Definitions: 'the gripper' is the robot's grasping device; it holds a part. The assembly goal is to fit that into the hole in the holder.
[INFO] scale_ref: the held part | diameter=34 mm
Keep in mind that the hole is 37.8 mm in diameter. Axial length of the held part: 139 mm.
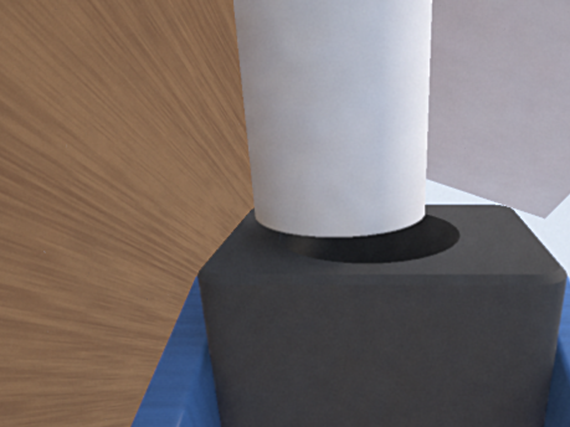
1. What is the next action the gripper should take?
Move the part 5.8 mm to the right and 2.0 mm further from the camera. Then slide it straight in.
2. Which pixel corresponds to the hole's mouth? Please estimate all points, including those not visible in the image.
[369, 231]
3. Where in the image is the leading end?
[340, 210]
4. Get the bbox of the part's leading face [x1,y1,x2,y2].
[255, 191, 424, 236]
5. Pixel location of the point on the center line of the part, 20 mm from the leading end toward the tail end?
[337, 105]
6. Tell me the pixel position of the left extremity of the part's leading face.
[256, 211]
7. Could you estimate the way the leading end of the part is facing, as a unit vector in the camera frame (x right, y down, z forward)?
[0.00, 0.91, 0.42]
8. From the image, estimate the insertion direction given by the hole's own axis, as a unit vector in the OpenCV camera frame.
[0.00, 0.91, 0.42]
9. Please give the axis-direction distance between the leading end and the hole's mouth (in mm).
5.2
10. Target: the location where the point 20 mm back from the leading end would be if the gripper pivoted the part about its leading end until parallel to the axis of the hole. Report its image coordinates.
[337, 105]
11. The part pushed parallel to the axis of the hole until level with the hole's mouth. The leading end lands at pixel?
[341, 235]
